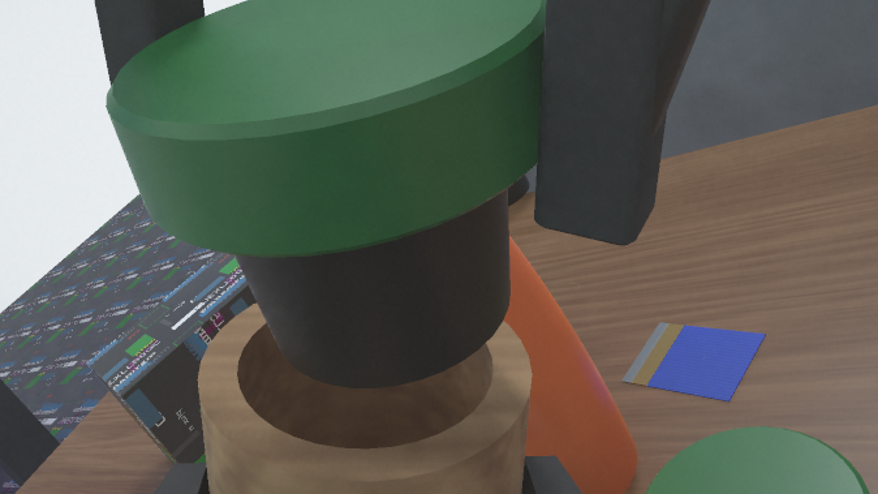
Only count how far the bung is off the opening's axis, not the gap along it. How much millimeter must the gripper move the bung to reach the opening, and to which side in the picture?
3.3 mm to the left

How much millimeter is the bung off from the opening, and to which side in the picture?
3.3 mm to the right

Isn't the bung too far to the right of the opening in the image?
Yes

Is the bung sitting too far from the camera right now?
No

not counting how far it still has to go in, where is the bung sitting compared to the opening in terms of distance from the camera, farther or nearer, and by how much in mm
nearer, 1.7 mm

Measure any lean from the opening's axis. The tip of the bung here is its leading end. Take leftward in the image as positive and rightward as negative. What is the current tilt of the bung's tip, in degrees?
-11.4°

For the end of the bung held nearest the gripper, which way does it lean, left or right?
left

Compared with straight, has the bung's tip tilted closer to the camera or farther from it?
Farther from the camera.
